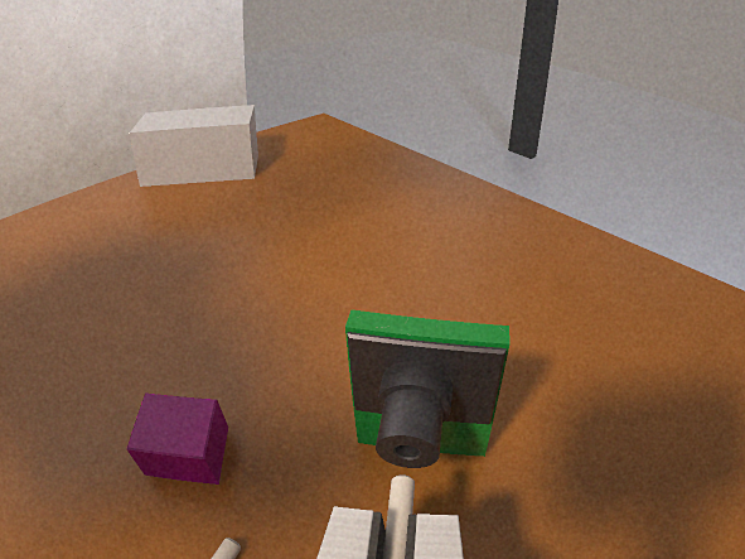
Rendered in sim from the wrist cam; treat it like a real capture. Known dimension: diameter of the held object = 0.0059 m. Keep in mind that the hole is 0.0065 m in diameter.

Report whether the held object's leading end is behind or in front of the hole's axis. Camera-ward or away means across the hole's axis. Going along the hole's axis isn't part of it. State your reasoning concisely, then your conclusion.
Tip at [403, 478], hole at [407, 452]
Gap along the axis ≈ 7.6 mm
Pushed straight in, it lands at [407, 454]
Its miss has a component of 2.1 px away from the viewer
Scale that way ≈ 1.88 px/mm
Offset = 2.1 / 1.88 = 1.1 mm
Answer: behind
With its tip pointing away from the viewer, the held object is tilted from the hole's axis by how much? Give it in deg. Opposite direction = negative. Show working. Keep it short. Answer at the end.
If it were straight, the held object would be seen about 62° from end-on
It's seen about 60° from end-on
Its rear end leans 62 - 60 = 2° toward the viewer, so its tip points away from the viewer
Answer: 2
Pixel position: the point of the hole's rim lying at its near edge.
[408, 446]
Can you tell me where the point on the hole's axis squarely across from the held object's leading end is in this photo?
[403, 476]
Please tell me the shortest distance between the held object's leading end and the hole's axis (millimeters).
1.1 mm
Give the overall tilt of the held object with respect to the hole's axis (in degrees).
3°
